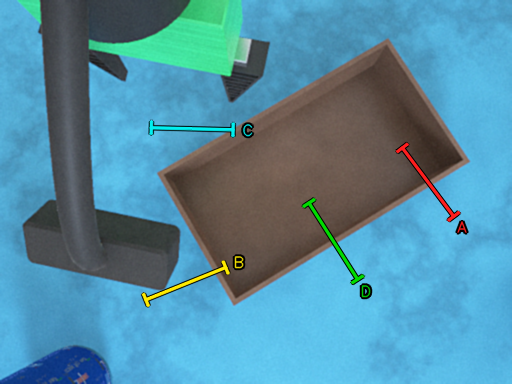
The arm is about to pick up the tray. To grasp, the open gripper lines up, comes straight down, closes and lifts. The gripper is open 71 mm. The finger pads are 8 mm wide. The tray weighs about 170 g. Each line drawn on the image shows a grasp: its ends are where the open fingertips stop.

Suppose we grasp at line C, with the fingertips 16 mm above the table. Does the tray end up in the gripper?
No
